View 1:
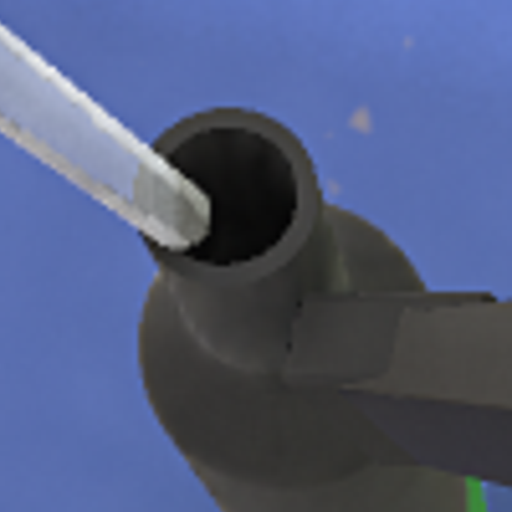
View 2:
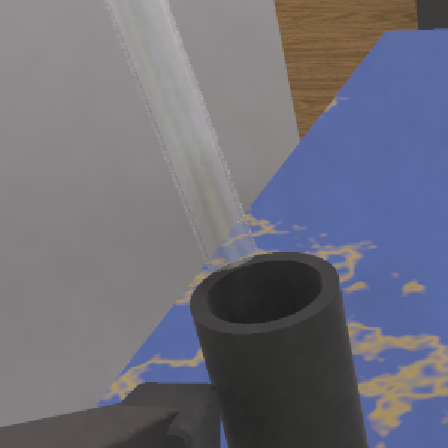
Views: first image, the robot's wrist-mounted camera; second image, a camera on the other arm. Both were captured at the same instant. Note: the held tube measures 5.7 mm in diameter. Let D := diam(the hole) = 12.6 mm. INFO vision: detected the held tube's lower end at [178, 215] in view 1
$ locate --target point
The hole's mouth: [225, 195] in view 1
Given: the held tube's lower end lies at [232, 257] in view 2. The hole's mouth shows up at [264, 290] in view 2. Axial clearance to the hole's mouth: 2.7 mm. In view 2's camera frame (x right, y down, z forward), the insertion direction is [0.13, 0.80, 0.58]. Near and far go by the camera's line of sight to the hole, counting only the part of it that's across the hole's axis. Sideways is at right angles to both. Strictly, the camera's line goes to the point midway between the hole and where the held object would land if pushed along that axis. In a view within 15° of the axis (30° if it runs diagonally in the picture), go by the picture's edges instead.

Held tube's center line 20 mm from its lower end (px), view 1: [114, 167]
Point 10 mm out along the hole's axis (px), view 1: [209, 158]
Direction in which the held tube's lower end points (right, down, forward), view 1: [0.10, 0.37, 0.93]
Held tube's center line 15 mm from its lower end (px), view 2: [183, 126]
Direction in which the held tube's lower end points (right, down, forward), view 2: [0.26, 0.82, 0.50]
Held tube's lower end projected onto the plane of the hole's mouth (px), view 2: [237, 279]
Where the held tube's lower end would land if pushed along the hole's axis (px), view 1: [183, 224]

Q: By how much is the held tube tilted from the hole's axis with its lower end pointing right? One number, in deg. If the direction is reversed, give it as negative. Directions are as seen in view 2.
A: 7

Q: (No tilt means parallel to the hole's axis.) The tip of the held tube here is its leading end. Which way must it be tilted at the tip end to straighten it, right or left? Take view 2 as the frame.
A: left

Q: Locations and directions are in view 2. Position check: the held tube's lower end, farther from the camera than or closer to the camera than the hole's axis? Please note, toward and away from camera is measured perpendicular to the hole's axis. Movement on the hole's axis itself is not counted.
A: Farther

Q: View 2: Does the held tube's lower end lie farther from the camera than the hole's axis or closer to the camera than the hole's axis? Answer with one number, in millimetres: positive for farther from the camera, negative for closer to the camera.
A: 3.7

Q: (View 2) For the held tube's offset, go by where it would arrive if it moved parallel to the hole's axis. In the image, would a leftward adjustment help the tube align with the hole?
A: No

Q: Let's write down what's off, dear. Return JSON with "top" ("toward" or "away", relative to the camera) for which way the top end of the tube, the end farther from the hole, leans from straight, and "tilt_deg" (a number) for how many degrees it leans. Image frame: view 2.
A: {"top": "away", "tilt_deg": 6}

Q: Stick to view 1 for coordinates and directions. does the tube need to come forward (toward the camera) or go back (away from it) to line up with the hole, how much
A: back, 0.9 mm

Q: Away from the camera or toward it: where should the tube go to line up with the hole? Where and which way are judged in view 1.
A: Away from it
